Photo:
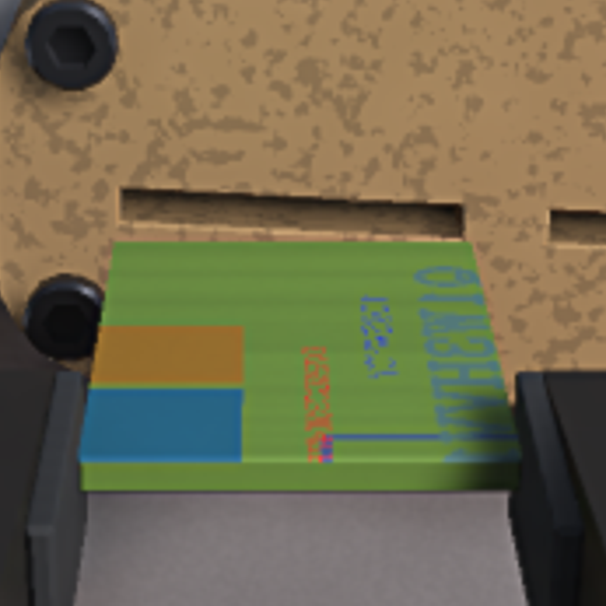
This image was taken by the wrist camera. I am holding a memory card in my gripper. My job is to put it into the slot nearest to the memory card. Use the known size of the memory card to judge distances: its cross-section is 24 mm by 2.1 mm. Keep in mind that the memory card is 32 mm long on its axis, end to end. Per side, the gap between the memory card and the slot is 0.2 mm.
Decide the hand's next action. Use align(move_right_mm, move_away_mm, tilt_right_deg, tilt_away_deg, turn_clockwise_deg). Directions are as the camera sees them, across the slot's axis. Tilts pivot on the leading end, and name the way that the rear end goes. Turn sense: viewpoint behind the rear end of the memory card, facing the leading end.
align(0.0, 0.2, 0, 0, 3)
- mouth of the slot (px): (290,215)
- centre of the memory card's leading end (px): (292,255)
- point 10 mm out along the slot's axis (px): (292,268)
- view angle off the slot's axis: 21°
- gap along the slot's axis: 8 mm
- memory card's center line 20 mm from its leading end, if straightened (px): (296,381)
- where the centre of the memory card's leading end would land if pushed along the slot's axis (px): (291,213)
